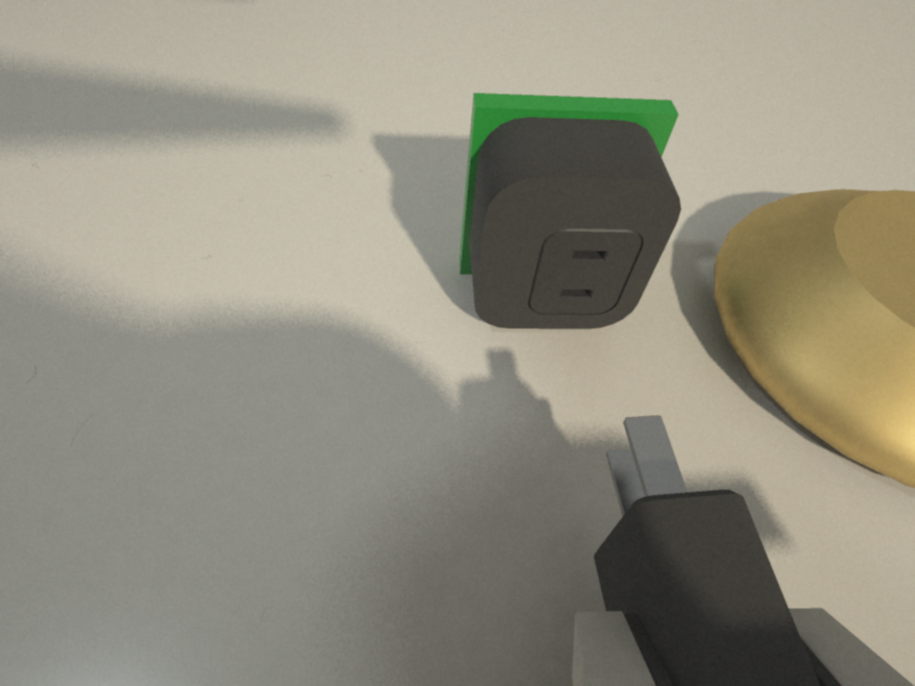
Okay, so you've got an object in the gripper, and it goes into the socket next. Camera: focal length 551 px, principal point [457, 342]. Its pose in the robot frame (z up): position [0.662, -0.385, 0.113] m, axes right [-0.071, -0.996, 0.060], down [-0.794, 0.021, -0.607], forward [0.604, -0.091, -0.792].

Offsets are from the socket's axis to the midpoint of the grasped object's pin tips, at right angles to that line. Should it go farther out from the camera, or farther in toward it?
Farther out from the camera, 4 mm.

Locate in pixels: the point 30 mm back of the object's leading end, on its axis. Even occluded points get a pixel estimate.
[686, 616]

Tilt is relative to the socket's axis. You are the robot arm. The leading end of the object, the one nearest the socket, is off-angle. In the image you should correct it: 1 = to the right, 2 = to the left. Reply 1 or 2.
1

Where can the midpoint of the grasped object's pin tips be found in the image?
[631, 434]

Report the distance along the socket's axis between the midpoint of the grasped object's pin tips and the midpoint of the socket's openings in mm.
44 mm

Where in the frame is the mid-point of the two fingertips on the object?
[696, 643]

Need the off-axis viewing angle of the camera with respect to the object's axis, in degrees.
66 degrees

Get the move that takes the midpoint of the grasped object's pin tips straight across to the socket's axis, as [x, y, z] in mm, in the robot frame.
[0.0, -0.1, -4.5]

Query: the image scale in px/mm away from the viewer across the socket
2.9

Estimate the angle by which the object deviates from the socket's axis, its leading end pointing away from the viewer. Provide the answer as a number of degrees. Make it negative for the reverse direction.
-2

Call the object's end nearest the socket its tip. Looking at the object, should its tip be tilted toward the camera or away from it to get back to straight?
away

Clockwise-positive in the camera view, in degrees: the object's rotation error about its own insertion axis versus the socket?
-3°

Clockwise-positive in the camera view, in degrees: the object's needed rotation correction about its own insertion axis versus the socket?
3°

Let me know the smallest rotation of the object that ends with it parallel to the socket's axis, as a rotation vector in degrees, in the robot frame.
[0, 1, -3]

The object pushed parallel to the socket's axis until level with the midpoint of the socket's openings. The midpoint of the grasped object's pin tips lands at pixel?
[586, 262]

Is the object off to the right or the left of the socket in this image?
The right

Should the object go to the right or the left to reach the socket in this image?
The left

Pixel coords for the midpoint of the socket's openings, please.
[582, 275]

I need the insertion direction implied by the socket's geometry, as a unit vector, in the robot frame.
[1.00, -0.03, 0.00]

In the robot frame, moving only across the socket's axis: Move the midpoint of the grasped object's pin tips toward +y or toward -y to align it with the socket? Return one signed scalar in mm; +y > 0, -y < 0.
0

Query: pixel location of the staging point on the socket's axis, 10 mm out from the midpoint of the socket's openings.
[590, 307]
